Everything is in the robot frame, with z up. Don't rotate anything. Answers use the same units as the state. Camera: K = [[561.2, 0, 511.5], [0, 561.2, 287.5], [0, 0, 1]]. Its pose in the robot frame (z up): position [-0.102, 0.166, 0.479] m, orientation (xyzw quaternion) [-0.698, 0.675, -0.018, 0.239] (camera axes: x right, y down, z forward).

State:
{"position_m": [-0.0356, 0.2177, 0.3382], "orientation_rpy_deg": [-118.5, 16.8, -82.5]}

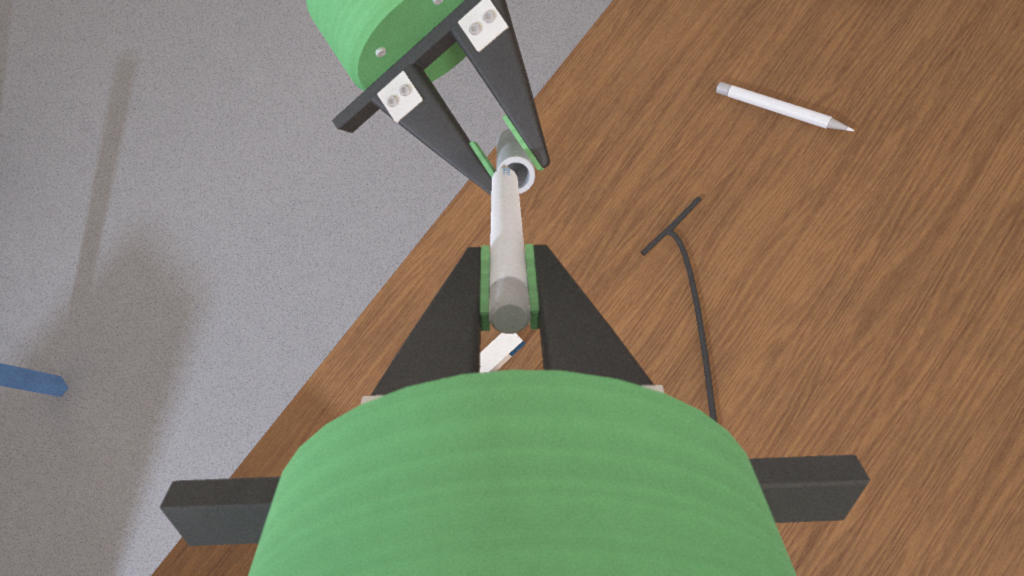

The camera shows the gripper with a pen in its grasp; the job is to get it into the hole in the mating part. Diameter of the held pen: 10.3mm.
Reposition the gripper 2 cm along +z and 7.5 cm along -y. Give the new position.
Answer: [-0.0356, 0.1427, 0.3582]
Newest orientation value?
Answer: [-118.5, 16.8, -82.5]
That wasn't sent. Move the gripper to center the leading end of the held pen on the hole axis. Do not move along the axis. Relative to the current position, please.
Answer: [-0.0040, -0.0037, -0.0071]
